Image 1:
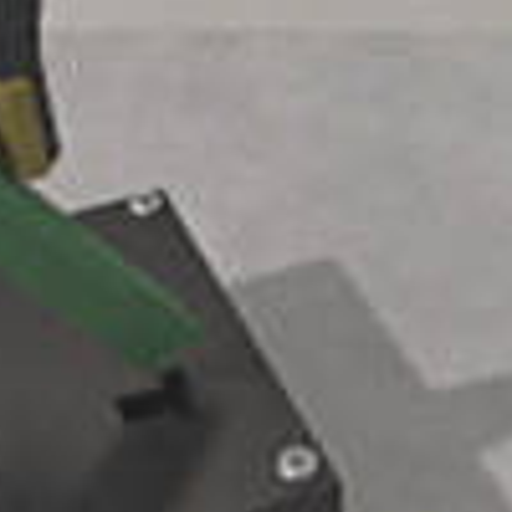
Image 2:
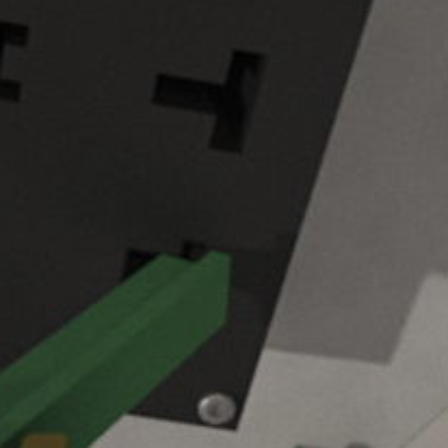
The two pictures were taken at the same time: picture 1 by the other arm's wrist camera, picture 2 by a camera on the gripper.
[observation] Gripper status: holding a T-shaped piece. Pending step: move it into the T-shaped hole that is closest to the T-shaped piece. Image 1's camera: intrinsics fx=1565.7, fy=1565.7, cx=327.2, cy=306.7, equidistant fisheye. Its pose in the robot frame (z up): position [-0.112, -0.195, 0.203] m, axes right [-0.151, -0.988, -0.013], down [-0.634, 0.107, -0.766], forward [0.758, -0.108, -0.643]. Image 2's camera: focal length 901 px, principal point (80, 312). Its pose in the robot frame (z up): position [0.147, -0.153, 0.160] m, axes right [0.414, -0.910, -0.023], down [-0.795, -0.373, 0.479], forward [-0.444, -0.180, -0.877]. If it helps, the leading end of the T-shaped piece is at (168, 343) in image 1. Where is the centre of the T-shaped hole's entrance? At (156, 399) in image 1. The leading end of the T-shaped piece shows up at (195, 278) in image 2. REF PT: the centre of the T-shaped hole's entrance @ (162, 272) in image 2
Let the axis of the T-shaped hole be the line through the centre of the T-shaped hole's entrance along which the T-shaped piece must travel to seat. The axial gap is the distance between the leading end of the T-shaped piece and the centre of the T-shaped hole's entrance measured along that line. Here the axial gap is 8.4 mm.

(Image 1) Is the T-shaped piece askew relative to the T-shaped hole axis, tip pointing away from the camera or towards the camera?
away
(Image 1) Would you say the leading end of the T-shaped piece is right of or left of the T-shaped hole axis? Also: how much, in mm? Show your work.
Tip at (168, 343), T-shaped hole at (156, 399)
Gap along the axis ≈ 8.4 mm
Pushed straight in, it lands at (172, 379)
Its miss has a component of 18.0 px right
Scale that way ≈ 5.68 px/mm
Offset = 18.0 / 5.68 = 3.2 mm
So: right, 3.2 mm
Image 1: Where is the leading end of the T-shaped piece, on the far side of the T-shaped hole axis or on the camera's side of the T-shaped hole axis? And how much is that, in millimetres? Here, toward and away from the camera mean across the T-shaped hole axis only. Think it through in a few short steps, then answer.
Image 1: tip at (168, 343), T-shaped hole at (156, 399)
Image 2: tip at (195, 278), T-shaped hole at (162, 272)
Let g be the gap along the axis, d the offset away from image 1's camera, and s the offset to the right in image 1
s ≈ 3.2 mm
In image 1 it looks 9.4 mm out along the axis: 0.73 g + 0.68 d - 0.01 s = 9.4
In image 2 it looks 1.7 mm out along the axis: 0.44 g - 0.75 d + 0.49 s = 1.7
Solving: g = 8.5 mm, d = 4.8 mm
So: far side, 4.8 mm
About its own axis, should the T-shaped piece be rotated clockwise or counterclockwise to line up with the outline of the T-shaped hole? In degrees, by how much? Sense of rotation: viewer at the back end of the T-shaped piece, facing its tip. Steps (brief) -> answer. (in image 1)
Across its tip, its midline runs from (144, 369) to (193, 317)
Matched to the T-shaped hole, that would run from (141, 365) to (196, 321)
So it's rolled about 10° counterclockwise
So: clockwise, 10 degrees
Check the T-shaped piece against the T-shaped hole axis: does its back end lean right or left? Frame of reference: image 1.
left
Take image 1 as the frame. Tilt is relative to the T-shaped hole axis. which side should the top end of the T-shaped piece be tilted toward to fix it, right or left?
right
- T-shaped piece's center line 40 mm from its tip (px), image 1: (30, 243)
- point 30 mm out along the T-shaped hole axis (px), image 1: (141, 264)
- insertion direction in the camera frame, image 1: [0.01, 0.77, 0.64]
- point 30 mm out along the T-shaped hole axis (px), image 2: (173, 362)
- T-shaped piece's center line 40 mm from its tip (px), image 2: (49, 396)
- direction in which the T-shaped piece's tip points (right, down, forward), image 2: [0.58, -0.43, 0.69]
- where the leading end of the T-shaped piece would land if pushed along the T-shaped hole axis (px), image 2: (190, 257)
